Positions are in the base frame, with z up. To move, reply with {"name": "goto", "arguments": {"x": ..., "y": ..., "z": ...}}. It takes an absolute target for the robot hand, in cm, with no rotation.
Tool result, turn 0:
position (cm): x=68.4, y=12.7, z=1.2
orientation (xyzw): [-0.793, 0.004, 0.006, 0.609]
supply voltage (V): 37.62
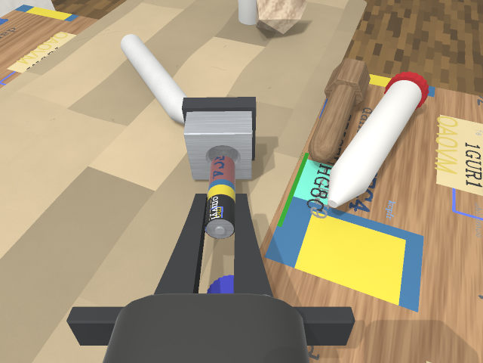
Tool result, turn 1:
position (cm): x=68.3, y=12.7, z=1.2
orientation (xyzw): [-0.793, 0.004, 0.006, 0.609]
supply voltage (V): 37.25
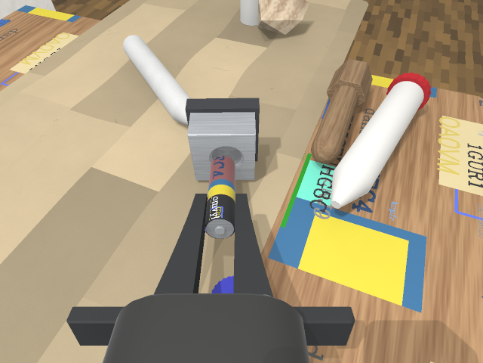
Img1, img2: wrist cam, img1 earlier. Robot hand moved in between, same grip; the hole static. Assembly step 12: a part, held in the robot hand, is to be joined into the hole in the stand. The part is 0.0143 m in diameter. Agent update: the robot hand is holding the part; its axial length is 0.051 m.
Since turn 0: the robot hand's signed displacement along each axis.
x=-0.1, y=0.0, z=0.0
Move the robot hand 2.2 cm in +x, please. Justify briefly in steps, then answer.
Now at x=68.3, y=12.7, z=1.2
Move by x=2.2, y=0.0, z=0.0
x: 68.3 + 2.2 = 70.5
y: 12.7 + 0.0 = 12.7
z: 1.2 + 0.0 = 1.2
=> {"name": "goto", "arguments": {"x": 70.5, "y": 12.7, "z": 1.2}}
